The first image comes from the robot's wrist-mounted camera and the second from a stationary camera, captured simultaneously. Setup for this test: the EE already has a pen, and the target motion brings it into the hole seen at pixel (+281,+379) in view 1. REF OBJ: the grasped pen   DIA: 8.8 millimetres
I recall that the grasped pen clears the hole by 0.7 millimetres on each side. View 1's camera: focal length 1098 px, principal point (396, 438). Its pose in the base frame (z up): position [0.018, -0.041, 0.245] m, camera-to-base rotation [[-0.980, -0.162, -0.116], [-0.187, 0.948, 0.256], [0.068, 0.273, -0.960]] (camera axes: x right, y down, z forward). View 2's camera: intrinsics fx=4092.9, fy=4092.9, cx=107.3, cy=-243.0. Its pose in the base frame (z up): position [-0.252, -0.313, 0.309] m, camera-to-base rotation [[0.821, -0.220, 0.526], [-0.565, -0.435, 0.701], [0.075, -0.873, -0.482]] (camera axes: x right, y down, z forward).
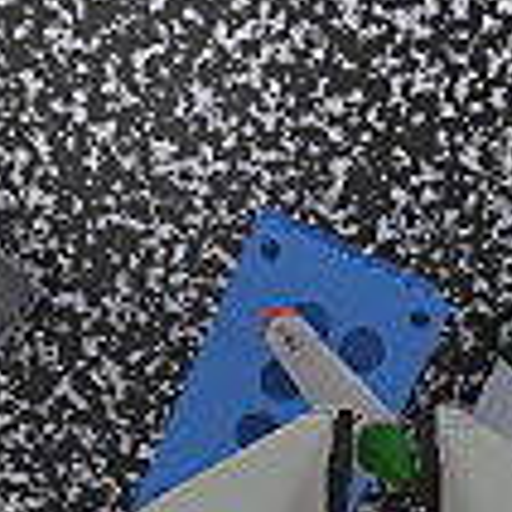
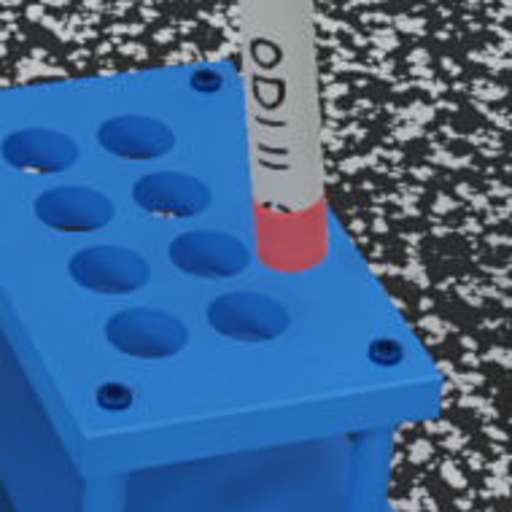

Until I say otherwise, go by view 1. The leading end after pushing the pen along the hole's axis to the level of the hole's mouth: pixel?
(280, 319)
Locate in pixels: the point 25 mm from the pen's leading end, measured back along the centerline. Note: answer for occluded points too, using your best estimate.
(300, 350)
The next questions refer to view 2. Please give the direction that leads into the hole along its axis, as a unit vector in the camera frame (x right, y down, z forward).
[-0.07, 0.87, 0.48]
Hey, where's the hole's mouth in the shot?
(209, 254)
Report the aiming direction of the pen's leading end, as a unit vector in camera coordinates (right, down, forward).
[0.08, 0.81, 0.58]
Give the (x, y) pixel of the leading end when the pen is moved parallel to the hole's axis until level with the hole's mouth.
(286, 303)
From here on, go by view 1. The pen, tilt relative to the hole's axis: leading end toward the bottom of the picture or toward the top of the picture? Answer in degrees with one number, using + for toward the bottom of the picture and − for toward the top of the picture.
-1
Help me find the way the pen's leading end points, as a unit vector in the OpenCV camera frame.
[-0.26, -0.29, 0.92]
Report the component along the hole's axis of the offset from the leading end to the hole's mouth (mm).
8
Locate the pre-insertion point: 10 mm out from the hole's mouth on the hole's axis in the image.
(280, 390)
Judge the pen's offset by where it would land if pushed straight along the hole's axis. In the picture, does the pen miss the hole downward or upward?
It misses upward in the picture.
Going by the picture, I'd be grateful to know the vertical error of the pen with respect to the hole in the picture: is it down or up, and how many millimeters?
Up, 13 mm
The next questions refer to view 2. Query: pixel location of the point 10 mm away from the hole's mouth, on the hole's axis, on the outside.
(216, 188)
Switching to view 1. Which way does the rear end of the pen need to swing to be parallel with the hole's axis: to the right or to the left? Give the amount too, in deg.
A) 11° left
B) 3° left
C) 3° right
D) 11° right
A
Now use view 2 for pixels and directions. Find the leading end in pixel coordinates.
(292, 254)
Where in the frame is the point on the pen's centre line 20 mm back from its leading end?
(284, 131)
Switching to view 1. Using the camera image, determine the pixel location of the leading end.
(279, 325)
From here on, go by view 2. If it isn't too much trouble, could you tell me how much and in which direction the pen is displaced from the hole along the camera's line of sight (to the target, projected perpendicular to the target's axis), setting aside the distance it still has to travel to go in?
9 mm toward the camera
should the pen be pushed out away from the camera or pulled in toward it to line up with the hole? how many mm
pushed out away from the camera, 9 mm
